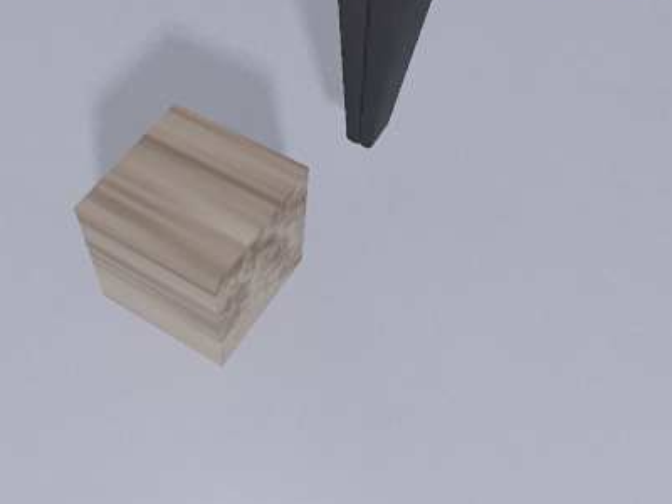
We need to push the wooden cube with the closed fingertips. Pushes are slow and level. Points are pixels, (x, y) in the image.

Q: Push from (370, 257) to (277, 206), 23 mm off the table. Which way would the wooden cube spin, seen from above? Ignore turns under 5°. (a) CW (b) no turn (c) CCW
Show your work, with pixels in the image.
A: In the image, it goes mostly left.
The center of mass is at (198, 236). Projected to the push's height, it's at (197, 225).
The push's line passes above the center of mass.
Pushing left, above the center of mass, turns it counterclockwise.
Answer: c
